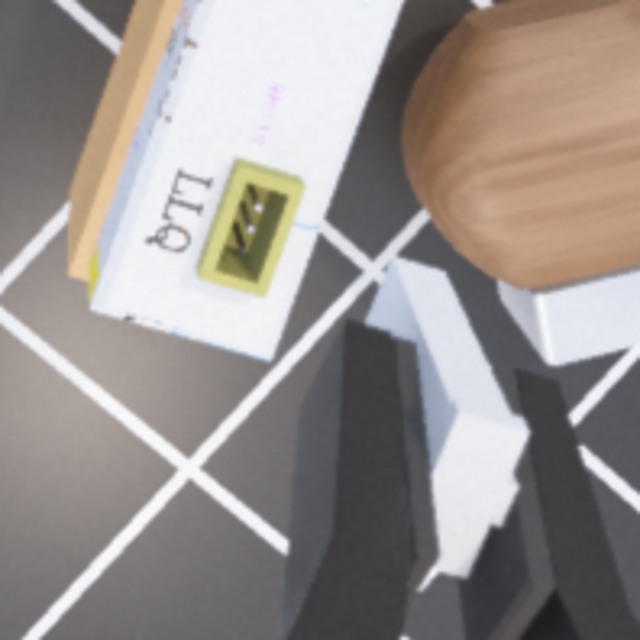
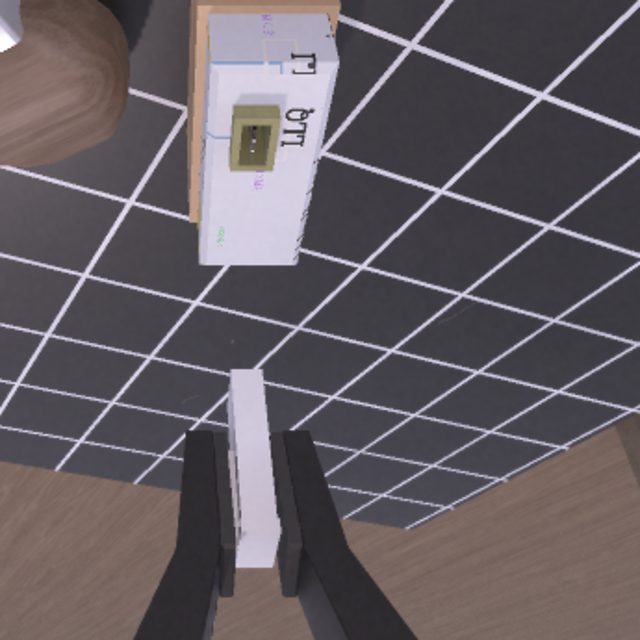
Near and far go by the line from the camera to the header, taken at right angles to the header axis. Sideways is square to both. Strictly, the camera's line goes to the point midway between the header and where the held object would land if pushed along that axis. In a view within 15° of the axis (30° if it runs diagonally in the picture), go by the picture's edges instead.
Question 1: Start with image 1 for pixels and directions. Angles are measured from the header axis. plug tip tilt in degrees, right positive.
3
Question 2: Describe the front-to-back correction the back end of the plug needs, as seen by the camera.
Leaning toward the camera
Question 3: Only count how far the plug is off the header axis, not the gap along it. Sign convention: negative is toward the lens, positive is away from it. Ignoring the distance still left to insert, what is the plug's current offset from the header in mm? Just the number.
-5
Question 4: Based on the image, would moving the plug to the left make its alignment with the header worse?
No
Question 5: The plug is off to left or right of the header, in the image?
Right
